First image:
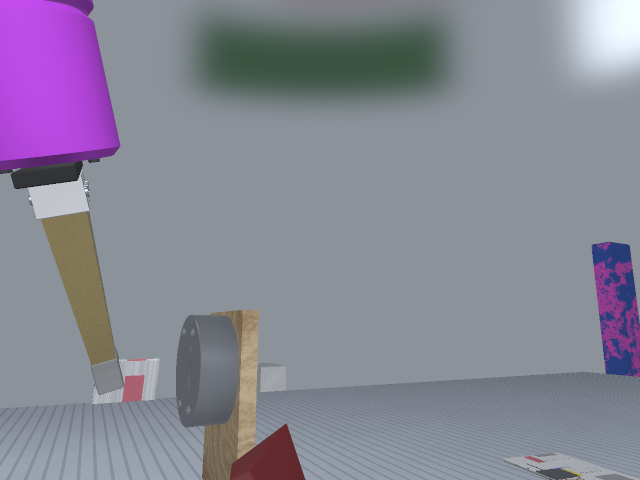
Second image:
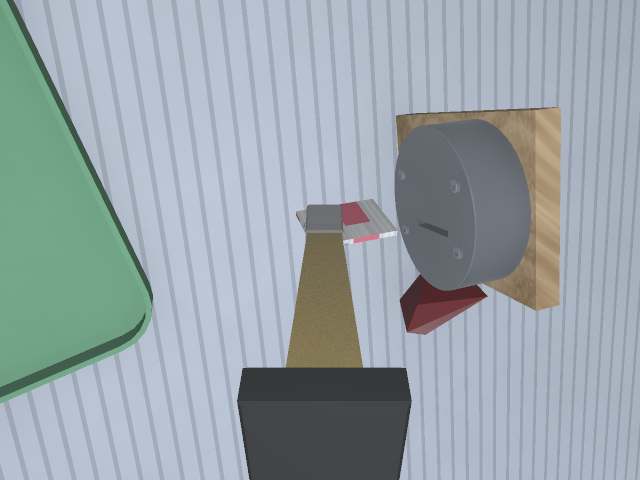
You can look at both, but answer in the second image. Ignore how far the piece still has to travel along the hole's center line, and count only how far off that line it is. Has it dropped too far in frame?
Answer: No
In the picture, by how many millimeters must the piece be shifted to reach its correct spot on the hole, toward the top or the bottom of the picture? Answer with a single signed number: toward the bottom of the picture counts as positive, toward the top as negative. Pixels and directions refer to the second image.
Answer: +7.7 mm
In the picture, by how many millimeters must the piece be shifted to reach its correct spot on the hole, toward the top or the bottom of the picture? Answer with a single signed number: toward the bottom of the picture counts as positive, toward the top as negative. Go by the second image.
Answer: +7.7 mm
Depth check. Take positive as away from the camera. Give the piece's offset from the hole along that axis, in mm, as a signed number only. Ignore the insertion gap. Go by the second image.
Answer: +4.5
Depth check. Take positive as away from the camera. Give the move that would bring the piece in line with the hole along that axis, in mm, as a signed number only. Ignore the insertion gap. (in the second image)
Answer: -4.5
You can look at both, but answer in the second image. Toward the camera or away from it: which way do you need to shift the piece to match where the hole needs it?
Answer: Toward
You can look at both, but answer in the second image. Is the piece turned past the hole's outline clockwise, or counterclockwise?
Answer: clockwise
